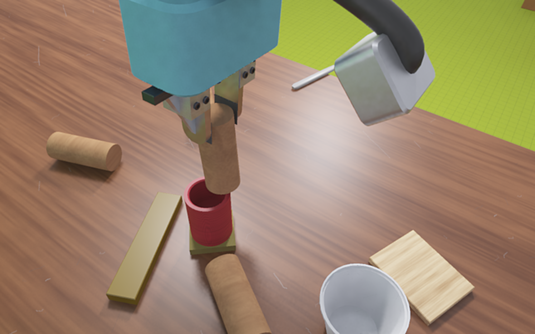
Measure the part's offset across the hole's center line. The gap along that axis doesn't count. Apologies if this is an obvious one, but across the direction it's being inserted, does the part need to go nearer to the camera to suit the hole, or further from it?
nearer

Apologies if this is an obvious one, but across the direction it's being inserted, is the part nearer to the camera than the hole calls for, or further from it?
further

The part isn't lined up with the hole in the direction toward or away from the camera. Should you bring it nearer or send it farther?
Nearer

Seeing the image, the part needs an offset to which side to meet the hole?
The left

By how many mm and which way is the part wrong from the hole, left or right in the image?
13 mm right

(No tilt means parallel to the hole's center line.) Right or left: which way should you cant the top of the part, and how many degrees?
Right, 3 degrees

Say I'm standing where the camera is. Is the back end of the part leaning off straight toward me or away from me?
Away
